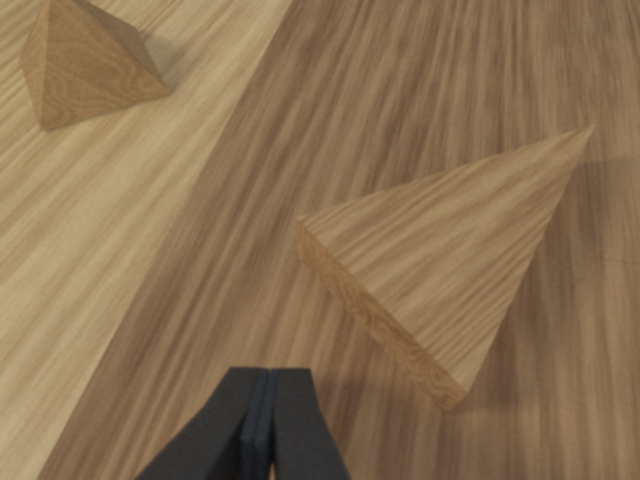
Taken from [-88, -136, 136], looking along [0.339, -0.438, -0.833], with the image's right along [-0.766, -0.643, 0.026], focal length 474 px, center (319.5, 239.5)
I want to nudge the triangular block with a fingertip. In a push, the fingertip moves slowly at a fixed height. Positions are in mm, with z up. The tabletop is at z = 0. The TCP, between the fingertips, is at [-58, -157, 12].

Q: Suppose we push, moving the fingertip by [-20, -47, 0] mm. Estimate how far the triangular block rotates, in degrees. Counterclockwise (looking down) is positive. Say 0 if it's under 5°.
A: 16
